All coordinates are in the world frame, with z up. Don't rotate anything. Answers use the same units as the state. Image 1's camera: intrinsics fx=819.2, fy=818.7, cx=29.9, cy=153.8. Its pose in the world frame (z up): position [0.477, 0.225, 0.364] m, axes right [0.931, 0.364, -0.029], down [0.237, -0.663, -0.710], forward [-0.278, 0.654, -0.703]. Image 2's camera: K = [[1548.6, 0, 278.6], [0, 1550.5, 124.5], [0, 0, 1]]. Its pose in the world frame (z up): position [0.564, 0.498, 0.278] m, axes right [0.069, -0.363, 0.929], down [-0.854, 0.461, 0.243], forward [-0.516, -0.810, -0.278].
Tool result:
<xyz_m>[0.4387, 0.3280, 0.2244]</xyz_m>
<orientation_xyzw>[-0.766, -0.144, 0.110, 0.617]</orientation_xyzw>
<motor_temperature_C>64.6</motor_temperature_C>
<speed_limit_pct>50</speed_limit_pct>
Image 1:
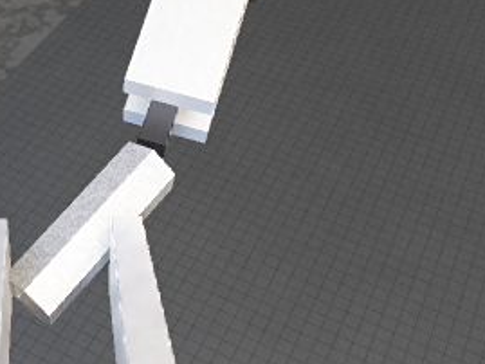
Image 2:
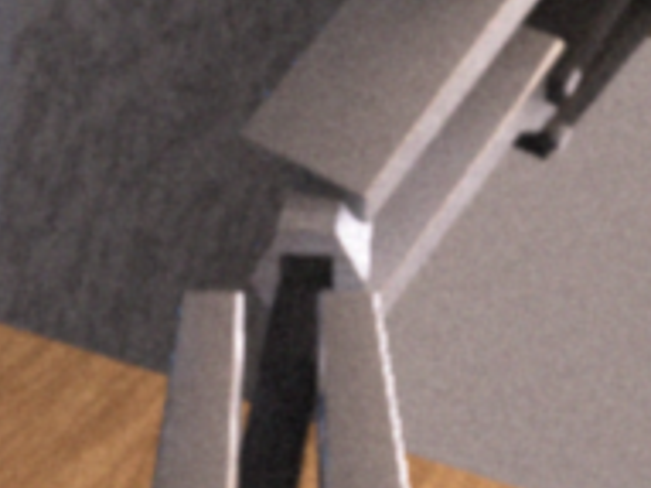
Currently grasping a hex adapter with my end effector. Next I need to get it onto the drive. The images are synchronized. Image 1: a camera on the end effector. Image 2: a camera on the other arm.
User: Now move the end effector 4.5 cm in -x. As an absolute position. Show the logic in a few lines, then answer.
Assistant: Now at [0.4387, 0.3280, 0.2244]
Move by [-0.0450, 0.0000, 0.0000]
x: 0.4387 - 0.0450 = 0.3937
y: 0.3280 + 0.0000 = 0.3280
z: 0.2244 + 0.0000 = 0.2244
=> [0.3937, 0.3280, 0.2244]
